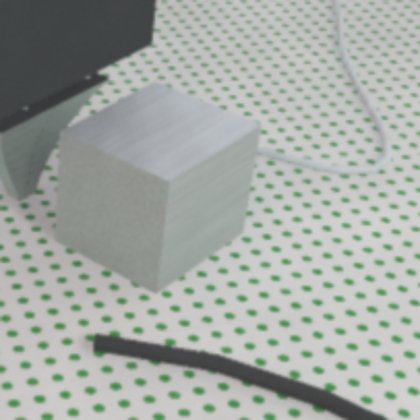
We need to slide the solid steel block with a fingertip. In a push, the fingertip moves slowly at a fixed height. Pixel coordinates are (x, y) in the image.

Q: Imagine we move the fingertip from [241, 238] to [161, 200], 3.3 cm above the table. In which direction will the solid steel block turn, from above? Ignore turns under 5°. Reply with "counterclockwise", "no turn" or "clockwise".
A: clockwise
